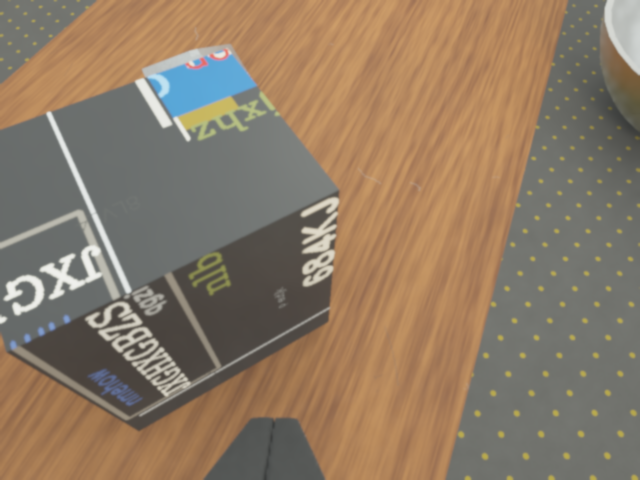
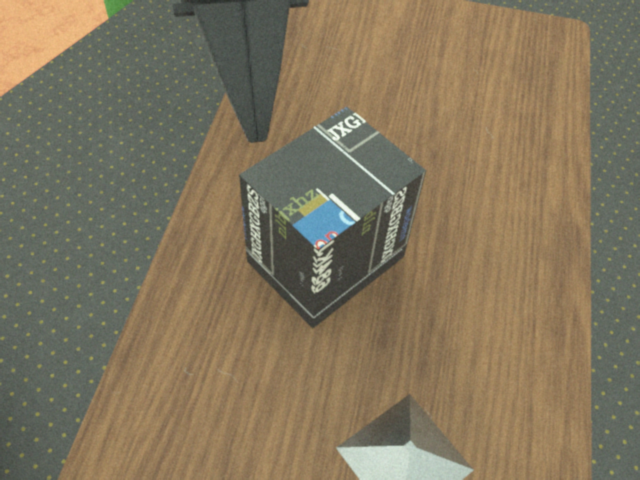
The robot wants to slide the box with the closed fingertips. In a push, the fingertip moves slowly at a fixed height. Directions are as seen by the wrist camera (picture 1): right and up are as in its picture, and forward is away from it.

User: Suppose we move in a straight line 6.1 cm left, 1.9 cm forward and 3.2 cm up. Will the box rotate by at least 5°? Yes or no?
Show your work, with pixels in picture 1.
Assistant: The push goes from (274, 424) to (77, 293).
In picture 1, it goes mostly left.
The center of mass is at (179, 254). Projected to the push's height, it's at (170, 233).
The push's line passes below the center of mass.
Pushing left, below the center of mass, turns it clockwise.
Answer: Yes
